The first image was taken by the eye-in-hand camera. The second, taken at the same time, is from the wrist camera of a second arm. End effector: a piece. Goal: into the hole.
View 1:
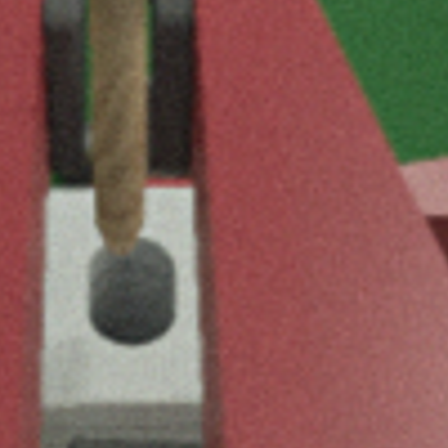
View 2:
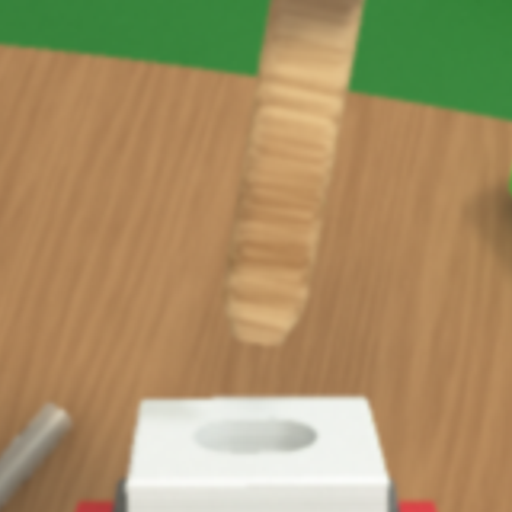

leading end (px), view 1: (119, 234)
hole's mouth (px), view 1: (131, 290)
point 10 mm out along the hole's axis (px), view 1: (131, 235)
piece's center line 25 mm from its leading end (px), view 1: (118, 32)
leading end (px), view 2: (257, 338)
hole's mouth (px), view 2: (255, 435)
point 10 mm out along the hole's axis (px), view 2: (255, 340)
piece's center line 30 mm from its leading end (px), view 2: (311, 32)
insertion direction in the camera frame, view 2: [0.00, 0.89, 0.46]
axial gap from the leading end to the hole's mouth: 10 mm
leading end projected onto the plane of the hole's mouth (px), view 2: (257, 431)
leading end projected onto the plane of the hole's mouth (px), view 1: (120, 288)

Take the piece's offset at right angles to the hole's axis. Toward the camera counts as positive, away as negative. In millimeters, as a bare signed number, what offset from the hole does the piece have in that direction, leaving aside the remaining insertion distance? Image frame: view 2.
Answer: -1

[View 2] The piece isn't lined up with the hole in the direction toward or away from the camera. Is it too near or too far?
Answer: Too far

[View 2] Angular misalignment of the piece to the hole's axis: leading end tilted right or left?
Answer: left

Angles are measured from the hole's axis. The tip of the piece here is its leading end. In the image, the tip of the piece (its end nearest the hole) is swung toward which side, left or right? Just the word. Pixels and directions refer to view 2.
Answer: left

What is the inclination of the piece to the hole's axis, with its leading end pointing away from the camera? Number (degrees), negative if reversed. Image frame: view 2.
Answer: 0

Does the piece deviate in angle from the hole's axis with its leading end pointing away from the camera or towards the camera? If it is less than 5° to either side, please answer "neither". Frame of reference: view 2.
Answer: neither
